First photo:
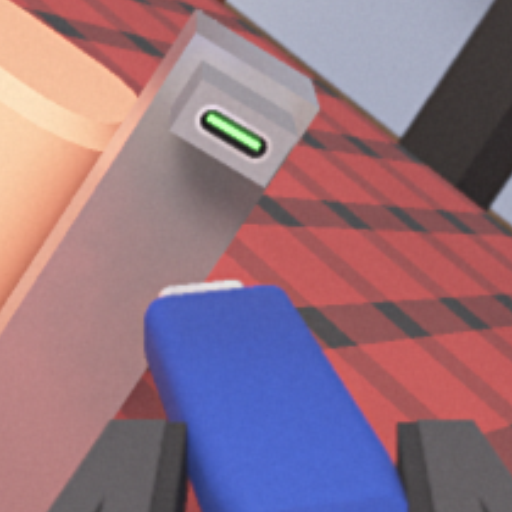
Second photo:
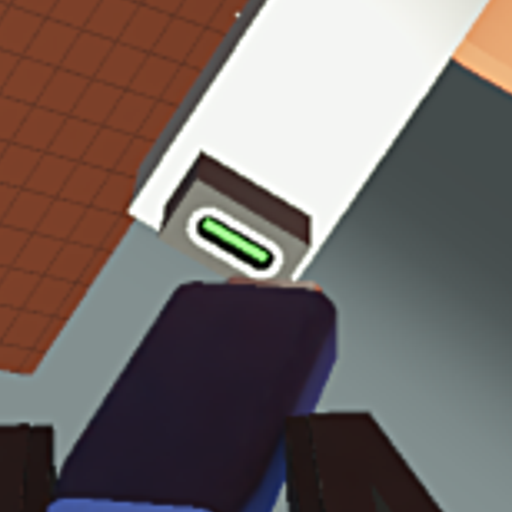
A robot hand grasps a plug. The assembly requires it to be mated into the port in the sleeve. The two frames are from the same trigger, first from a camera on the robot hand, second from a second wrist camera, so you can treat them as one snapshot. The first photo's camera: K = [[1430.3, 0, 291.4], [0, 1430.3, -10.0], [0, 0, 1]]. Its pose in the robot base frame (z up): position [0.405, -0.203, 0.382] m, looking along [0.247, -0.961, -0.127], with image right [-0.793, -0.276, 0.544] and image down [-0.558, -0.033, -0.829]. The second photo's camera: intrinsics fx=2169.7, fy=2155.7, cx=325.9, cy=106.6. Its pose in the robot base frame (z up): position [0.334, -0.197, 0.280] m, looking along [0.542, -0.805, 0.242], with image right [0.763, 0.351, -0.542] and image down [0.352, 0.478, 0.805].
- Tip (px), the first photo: (201, 294)
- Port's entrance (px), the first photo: (233, 133)
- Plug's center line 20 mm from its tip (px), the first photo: (249, 391)
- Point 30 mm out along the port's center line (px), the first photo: (242, 229)
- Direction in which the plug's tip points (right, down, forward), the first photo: [-0.25, -0.19, 0.95]
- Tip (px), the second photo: (272, 291)
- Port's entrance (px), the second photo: (235, 243)
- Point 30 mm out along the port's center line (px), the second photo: (225, 376)
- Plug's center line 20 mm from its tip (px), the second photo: (217, 396)
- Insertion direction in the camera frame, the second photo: [-0.01, -0.30, 0.95]
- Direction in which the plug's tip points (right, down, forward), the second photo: [0.17, -0.29, 0.94]
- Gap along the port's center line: 28.9 mm
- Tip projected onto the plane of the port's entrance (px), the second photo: (275, 174)
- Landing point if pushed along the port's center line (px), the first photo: (200, 192)

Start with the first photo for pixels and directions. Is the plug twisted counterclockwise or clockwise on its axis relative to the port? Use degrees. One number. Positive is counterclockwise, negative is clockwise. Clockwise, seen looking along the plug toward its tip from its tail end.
33

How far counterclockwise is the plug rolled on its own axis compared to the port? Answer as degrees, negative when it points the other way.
33

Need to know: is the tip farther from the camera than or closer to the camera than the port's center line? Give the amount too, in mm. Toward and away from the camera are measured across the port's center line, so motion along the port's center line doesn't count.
6.7 mm farther

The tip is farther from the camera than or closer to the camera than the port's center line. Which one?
Farther

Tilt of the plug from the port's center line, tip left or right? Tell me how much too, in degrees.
11° left

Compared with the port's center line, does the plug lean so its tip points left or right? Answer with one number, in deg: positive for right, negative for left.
-11
